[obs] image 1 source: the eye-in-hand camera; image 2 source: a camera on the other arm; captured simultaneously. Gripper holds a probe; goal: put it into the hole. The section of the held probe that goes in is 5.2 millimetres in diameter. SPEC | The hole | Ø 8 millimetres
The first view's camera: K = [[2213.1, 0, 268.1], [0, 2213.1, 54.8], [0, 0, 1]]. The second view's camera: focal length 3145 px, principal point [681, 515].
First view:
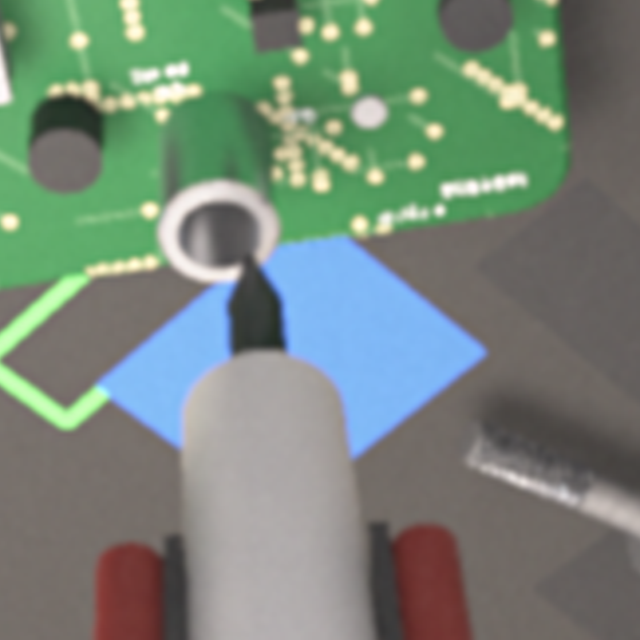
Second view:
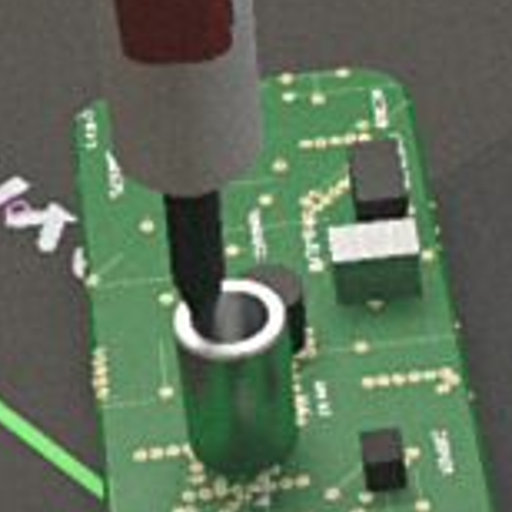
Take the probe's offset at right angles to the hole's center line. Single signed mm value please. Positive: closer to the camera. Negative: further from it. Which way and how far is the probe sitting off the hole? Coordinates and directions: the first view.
-2.4
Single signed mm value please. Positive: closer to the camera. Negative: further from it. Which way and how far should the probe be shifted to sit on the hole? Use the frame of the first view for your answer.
2.4
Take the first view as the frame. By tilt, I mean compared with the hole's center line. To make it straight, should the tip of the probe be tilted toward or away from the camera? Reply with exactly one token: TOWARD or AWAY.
TOWARD
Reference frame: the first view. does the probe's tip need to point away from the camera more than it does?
no
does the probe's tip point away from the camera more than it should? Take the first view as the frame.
yes
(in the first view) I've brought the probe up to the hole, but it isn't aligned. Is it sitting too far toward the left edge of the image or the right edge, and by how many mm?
The right edge, 2.8 mm
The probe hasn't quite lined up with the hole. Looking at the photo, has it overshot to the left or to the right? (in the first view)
It has overshot to the right.
